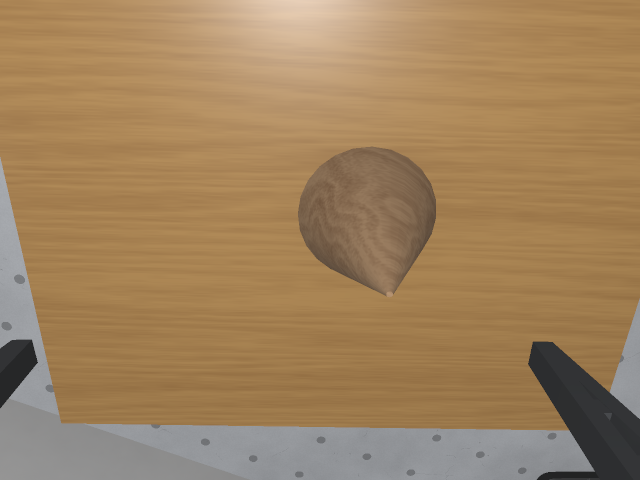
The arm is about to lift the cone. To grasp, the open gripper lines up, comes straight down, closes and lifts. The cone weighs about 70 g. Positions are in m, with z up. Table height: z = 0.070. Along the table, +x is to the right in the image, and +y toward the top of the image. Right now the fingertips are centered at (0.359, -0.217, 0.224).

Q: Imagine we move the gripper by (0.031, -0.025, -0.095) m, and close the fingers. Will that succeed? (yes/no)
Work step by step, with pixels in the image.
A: Open fingertips: (248, 262) and (501, 263)
Their height above the table: 0.059 m
Way in: clear.
The fingers overlap it by 0.024 m from their tips.
Width at the pads: 0.021 m
Once gripped, the pads press on it about 25° from head-on.
Weight: about 70 g
Center of mass: (371, 231), 0.001 m horizontally from the middle of where it's gripped
The pads can hold that.
Answer: yes

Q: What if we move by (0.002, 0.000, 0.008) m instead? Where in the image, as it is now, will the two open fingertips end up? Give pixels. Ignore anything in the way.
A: (25, 376) and (558, 377)

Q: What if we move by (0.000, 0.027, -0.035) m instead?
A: (84, 179) and (491, 182)

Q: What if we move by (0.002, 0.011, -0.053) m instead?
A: (126, 214) and (470, 216)

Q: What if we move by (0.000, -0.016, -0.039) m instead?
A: (116, 316) and (468, 318)

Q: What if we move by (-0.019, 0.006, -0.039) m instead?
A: (36, 249) and (410, 251)

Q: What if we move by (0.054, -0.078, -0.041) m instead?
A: (304, 466) and (598, 466)

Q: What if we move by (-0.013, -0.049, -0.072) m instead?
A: (128, 345) and (398, 346)
